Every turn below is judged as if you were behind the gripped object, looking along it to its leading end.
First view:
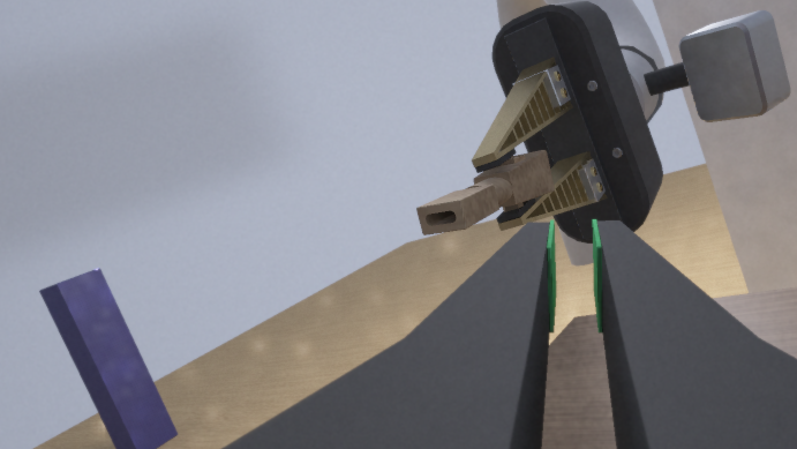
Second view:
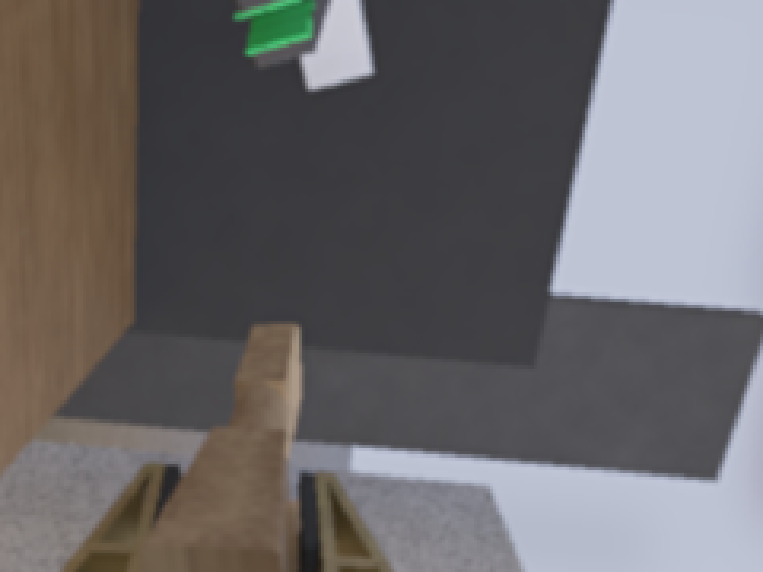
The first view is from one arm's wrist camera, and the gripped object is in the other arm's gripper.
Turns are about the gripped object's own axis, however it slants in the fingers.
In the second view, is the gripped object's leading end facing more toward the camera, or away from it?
away
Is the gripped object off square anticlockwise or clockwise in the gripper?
anticlockwise
